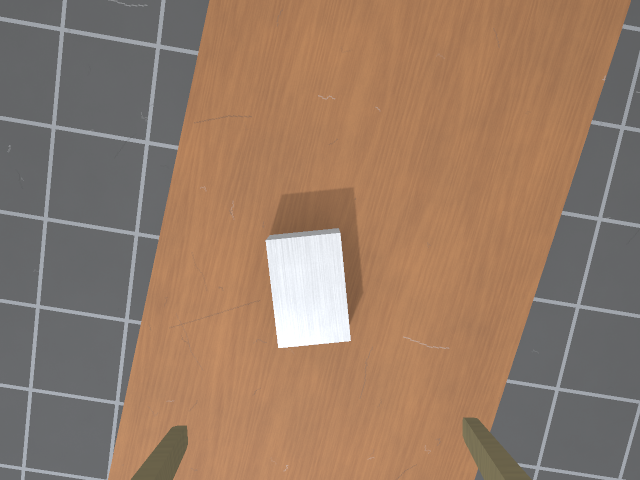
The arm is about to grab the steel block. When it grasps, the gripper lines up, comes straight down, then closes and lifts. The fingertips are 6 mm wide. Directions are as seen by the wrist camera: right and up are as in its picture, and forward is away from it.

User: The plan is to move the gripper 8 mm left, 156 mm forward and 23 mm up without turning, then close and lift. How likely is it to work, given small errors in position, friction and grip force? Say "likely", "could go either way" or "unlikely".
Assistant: likely

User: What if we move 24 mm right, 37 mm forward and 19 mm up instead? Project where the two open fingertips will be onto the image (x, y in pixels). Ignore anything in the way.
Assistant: (294, 328) and (502, 322)
